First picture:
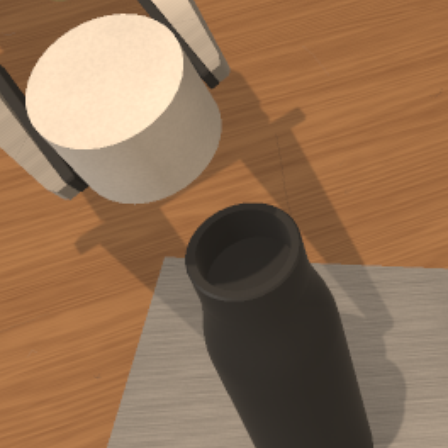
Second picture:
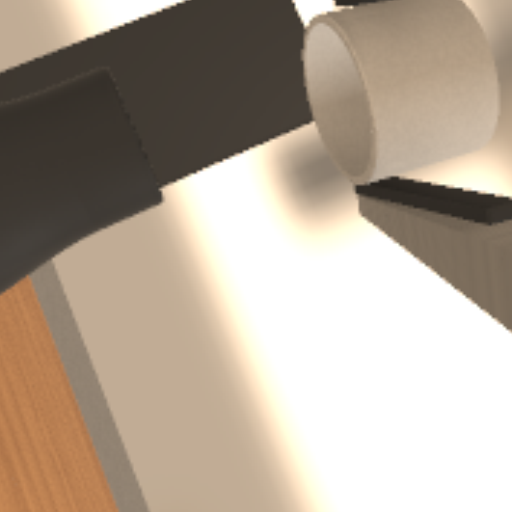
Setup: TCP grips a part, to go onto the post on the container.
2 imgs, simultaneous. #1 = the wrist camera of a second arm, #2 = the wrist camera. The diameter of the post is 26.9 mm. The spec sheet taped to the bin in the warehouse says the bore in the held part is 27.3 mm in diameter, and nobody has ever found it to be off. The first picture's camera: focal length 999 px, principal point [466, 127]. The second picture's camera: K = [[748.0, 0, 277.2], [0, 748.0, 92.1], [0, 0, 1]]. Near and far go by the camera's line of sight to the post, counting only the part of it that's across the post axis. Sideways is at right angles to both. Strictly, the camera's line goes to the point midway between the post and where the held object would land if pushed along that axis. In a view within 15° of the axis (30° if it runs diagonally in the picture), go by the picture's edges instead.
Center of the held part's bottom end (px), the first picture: [150, 138]
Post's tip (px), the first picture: [243, 248]
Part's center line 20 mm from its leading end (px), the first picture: [110, 86]
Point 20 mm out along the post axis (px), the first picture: [224, 198]
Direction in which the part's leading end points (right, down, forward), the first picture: [0.11, 0.51, 0.85]
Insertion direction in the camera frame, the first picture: [0.03, 0.64, 0.77]
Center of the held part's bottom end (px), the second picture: [335, 100]
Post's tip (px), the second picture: [136, 133]
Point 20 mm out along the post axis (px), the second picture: [237, 91]
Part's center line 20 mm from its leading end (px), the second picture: [436, 74]
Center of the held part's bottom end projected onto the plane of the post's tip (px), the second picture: [154, 178]
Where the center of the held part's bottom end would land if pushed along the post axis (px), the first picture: [190, 228]
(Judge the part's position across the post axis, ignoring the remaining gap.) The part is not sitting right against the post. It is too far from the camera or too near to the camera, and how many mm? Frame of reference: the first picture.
Too far from the camera, by 11.2 mm.
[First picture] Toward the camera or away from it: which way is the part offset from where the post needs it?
Away
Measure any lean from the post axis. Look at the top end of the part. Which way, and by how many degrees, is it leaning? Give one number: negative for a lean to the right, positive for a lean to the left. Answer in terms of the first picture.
+8.0°
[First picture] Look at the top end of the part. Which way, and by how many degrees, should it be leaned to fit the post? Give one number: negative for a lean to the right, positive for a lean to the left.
-8.0°
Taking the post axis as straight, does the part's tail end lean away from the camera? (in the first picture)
No
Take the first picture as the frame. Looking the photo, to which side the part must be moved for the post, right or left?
Right
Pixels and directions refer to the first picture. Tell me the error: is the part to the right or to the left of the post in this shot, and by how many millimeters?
To the left, 9.2 millimeters
